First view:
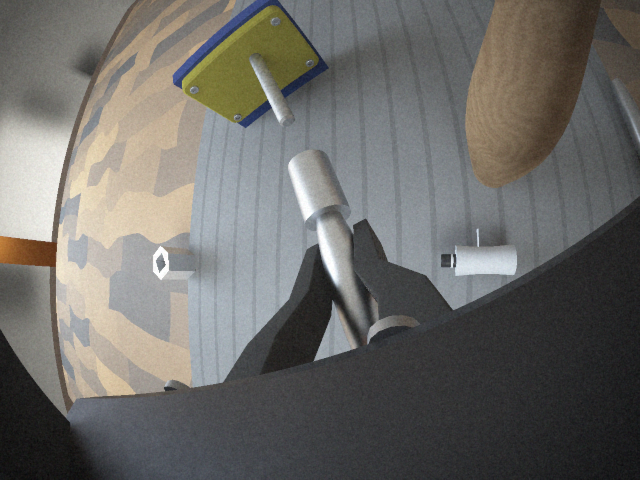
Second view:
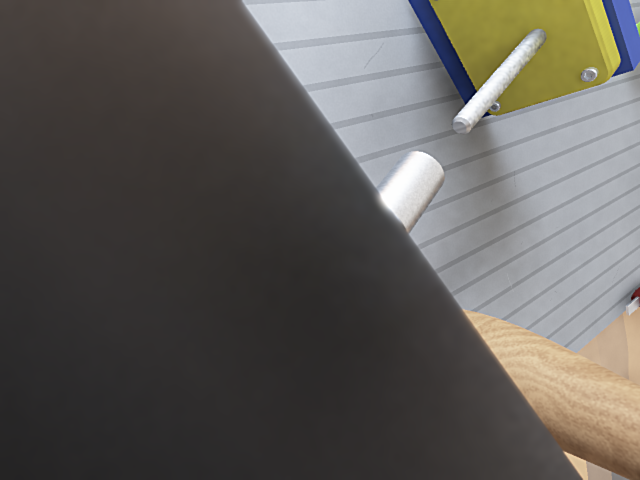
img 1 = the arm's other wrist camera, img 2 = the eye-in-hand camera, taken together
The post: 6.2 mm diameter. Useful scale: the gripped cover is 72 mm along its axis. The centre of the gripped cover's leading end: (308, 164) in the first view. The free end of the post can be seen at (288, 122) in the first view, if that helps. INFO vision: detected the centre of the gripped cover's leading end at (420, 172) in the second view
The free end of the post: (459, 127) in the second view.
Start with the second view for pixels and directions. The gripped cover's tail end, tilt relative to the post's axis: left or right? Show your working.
Leading end at (420, 172)
10 mm back along its center line: (403, 194)
If it were straight, that would be at (400, 195)
The difference has a component of 1.8 px right
At about 3.61 px/mm, that's 1.8 / 3.61 = 0.5 mm
Its tail end leans asin(0.5 / 10) = 3° that way, so its leading end points left
Final answer: right

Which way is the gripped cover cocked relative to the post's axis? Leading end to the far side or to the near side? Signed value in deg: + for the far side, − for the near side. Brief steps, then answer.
If it were straight, the gripped cover would be seen about 55° from end-on
It's seen about 46° from end-on
Its tail end leans 55 - 46 = 9° to the near side, so its leading end points to the far side
Final answer: 9
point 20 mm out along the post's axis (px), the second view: (422, 170)
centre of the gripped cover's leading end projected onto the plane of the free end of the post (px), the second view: (459, 127)
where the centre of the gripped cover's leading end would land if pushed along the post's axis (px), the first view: (288, 122)
